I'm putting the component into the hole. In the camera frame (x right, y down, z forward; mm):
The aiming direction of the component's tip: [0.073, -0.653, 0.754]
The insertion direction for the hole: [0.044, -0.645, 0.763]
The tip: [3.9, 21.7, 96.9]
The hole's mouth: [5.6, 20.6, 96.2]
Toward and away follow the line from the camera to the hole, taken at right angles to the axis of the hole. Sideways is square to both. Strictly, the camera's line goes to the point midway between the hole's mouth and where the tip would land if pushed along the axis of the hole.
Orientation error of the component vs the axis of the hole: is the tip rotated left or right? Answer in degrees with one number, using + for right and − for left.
+2
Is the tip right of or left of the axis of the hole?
Left
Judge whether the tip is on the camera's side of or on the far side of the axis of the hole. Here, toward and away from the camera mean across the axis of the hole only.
Far side
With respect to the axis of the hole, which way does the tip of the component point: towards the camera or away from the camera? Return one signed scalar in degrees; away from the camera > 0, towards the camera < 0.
-1
